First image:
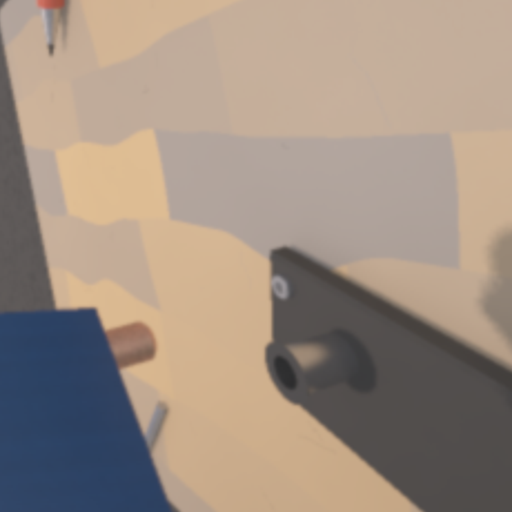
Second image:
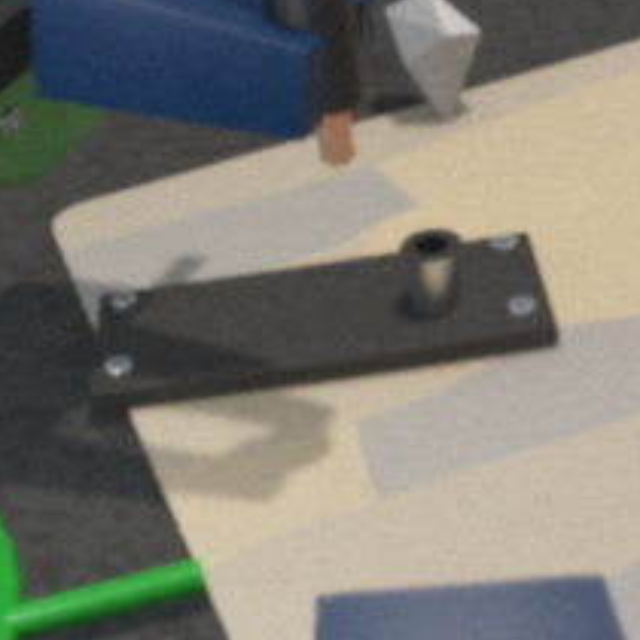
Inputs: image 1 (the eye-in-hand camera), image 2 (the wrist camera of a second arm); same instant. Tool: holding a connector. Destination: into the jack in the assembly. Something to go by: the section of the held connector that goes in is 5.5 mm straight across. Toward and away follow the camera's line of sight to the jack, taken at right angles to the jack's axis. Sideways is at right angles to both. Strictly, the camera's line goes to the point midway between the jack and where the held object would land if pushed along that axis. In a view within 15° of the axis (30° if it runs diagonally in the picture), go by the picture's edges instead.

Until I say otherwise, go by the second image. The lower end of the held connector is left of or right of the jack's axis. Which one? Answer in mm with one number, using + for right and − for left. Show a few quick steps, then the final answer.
Tip at [339, 160], jack at [431, 245]
Gap along the axis ≈ 33.3 mm
Pushed straight in, it lands at [366, 334]
Its miss has a component of 76.5 px left
Scale that way ≈ 5.81 px/mm
Offset = 76.5 / 5.81 = 13.2 mm
Answer: -13.2

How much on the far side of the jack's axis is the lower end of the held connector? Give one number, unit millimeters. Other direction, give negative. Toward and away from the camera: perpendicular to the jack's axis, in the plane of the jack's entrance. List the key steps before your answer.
The second image: tip at [339, 160], jack at [431, 245]
The first image: tip at [150, 339], jack at [285, 372]
Let g be the gap along the axis, d the offset away from the second image's camera, and s the offset to the right in the second image
s ≈ -13.2 mm
In the second image it looks 14.9 mm out along the axis: 0.85 g + 0.53 d + 0.01 s = 14.9
In the first image it looks -9.2 mm across the axis (down is positive): 0.73 d - 0.68 s = -9.2
Solving: g = 33.2 mm, d = -24.9 mm
Answer: -24.9

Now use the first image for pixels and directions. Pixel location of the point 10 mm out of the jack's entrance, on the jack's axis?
[238, 387]

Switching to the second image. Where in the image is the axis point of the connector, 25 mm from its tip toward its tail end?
[316, 15]

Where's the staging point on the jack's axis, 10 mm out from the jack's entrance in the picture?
[424, 197]

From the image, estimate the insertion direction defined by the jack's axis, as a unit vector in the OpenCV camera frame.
[0.14, 0.89, 0.43]

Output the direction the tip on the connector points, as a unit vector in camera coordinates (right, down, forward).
[0.14, 0.89, 0.43]

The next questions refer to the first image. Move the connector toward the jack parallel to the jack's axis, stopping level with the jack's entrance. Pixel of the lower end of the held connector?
[343, 284]

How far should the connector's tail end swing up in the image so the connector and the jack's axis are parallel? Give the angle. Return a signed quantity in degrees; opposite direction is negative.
0
